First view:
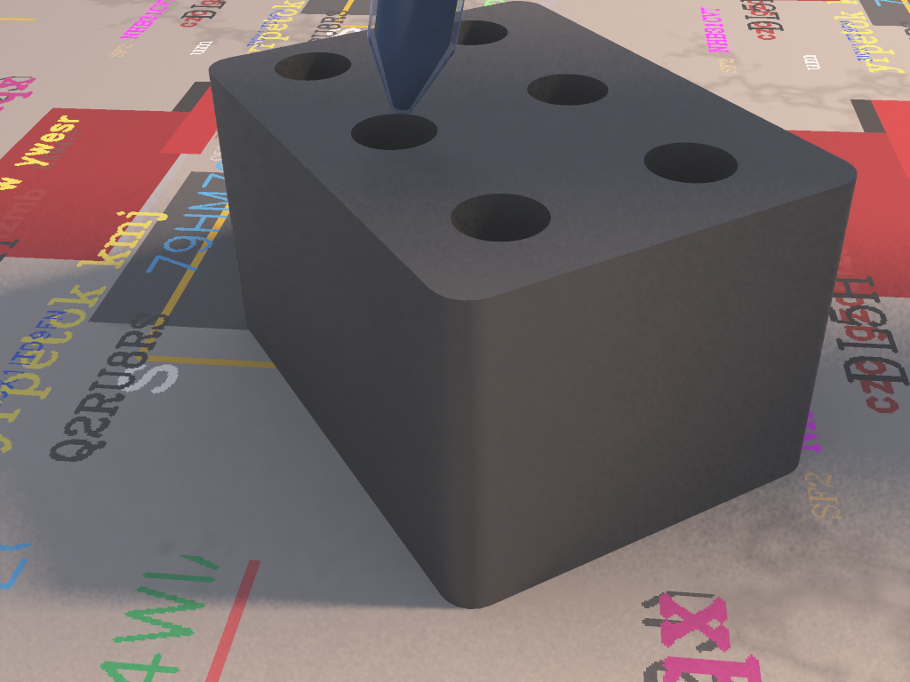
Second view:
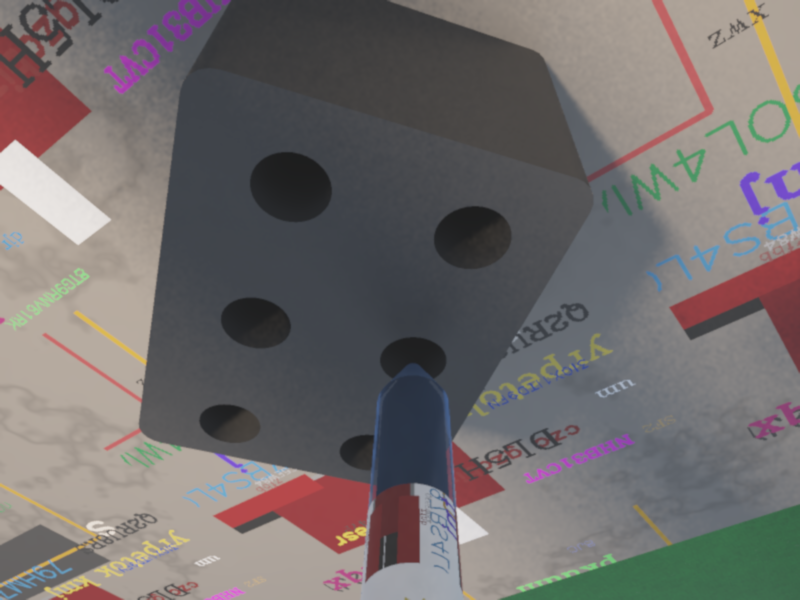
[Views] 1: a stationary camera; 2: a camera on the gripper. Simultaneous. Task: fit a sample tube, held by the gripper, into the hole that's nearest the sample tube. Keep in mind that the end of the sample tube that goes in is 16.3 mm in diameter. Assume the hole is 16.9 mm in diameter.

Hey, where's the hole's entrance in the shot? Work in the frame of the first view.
[394, 131]

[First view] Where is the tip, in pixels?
[401, 108]

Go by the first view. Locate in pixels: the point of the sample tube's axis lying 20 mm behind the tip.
[415, 13]

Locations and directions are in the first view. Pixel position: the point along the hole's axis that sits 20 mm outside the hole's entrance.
[389, 30]

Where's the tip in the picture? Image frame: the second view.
[413, 370]

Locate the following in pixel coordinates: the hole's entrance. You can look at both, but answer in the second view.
[413, 361]

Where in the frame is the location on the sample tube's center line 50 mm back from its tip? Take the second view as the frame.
[412, 520]

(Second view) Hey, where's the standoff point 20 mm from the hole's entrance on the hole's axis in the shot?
[413, 423]

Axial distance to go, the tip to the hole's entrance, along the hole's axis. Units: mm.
5.2 mm

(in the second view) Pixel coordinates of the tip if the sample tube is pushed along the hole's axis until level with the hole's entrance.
[413, 355]

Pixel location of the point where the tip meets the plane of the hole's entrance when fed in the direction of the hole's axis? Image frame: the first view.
[402, 134]

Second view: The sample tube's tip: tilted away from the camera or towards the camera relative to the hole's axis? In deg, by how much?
away, 14°

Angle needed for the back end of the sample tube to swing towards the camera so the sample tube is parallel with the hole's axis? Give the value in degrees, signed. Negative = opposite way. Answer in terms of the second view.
-14

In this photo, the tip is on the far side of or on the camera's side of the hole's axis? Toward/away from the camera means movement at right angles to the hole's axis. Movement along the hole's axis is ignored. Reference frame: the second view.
camera's side

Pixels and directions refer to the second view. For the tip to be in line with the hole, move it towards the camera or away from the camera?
away
